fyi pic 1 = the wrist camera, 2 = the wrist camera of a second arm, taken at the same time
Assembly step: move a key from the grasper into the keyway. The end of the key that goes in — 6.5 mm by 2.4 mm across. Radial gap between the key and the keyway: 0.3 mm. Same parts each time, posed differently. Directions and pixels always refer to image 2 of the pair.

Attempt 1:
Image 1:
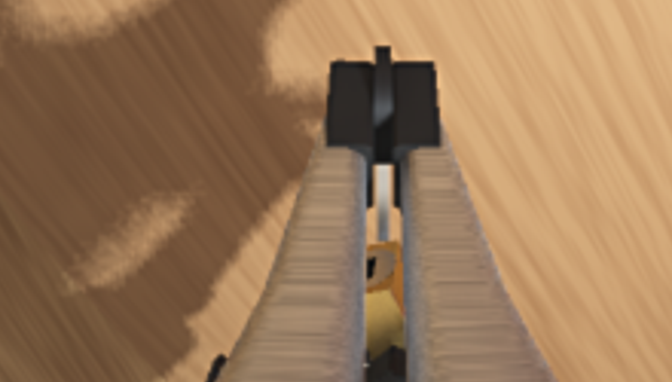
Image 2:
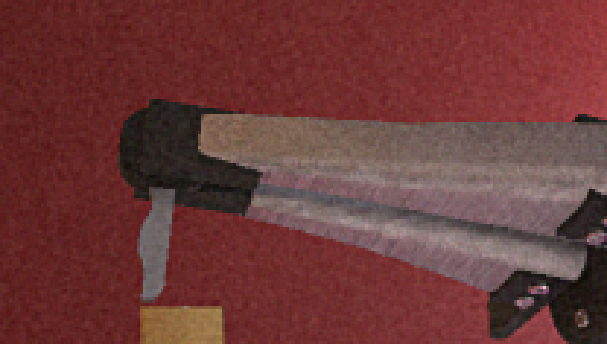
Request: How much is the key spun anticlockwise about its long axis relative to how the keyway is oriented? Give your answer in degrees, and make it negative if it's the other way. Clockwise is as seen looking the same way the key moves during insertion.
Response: +6
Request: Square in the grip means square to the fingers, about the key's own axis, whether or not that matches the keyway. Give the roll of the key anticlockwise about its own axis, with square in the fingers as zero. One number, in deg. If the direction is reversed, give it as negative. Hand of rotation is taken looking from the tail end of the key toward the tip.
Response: 0
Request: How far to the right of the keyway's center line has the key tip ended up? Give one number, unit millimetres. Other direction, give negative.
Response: -7.4
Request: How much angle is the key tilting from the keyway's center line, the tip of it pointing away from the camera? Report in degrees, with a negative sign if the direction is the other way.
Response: -21
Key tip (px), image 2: (146, 300)
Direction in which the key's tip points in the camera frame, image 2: [-0.07, 0.88, -0.48]

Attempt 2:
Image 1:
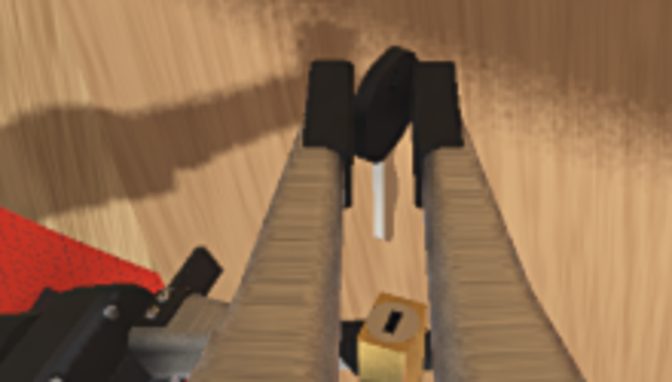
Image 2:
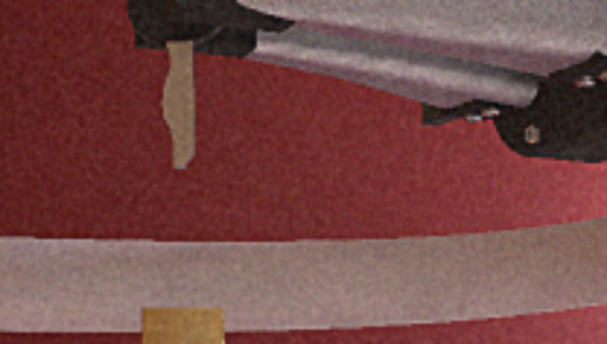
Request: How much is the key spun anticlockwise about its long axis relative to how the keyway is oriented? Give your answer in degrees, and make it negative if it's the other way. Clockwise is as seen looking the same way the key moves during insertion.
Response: -8
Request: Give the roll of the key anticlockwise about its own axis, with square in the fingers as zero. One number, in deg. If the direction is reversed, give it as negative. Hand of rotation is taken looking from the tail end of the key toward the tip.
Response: -29
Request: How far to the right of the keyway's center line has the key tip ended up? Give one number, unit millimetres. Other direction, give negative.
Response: -0.7
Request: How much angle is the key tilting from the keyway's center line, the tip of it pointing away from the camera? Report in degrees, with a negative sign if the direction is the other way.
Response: +1
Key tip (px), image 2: (179, 167)
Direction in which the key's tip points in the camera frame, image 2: [0.02, 0.99, -0.10]

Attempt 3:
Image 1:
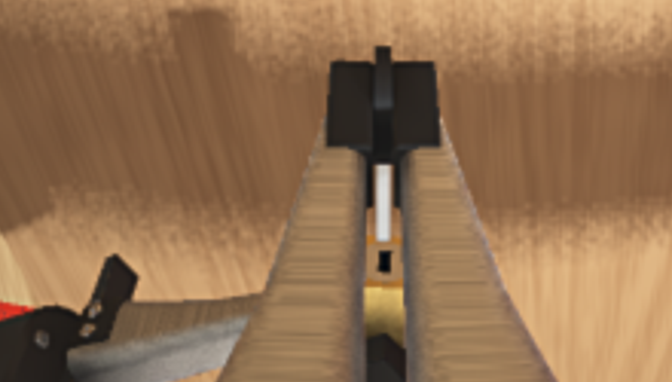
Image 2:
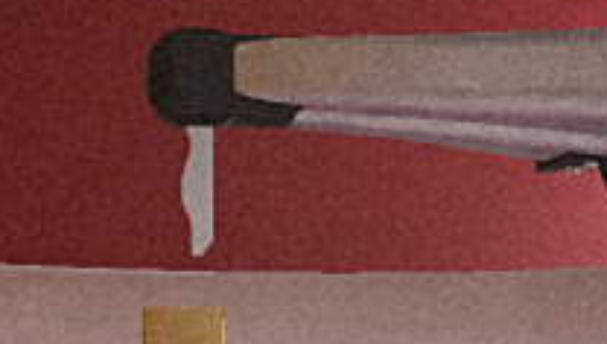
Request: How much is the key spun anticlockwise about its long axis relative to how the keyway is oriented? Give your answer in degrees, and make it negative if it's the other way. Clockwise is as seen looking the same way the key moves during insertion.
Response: +4
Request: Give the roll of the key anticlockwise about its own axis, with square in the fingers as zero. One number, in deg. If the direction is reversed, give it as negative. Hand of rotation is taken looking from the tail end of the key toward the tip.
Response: 0
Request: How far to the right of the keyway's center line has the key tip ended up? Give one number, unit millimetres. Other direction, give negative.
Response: +2.9
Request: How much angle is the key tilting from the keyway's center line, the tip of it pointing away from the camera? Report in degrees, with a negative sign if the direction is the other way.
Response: +1
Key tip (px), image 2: (196, 255)
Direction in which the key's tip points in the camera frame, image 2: [0.00, 0.99, -0.10]
